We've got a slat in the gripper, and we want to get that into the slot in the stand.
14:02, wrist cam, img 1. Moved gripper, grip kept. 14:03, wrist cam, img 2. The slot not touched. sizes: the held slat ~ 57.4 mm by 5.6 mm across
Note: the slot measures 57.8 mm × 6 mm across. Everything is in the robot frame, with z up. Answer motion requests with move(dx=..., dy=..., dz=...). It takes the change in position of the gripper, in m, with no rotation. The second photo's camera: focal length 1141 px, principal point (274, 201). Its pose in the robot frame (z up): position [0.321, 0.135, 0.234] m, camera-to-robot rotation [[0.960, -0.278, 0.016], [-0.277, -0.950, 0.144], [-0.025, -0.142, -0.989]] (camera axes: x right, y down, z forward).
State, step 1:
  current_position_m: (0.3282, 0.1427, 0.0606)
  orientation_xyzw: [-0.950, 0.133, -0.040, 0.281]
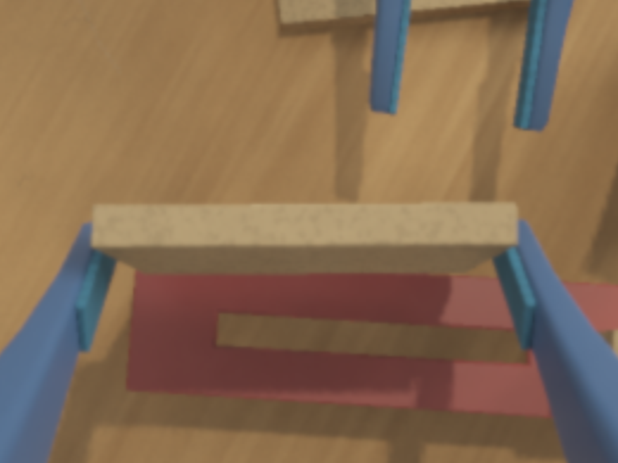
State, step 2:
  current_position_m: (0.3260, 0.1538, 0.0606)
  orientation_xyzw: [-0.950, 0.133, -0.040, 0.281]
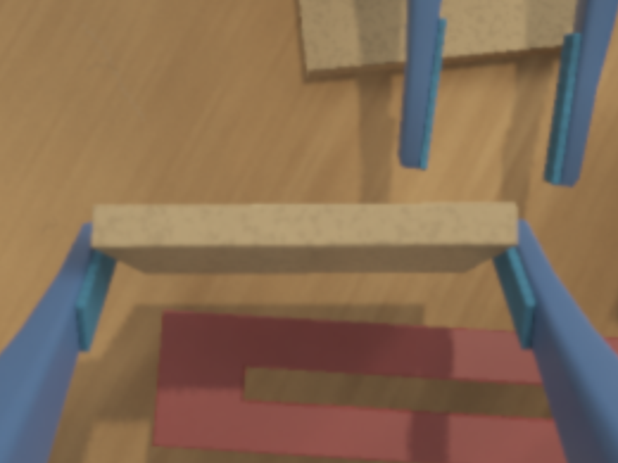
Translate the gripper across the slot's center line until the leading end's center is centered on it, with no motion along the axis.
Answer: move(dx=0.0102, dy=-0.0281, dz=0.0000)

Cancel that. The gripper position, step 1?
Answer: (0.3282, 0.1427, 0.0606)
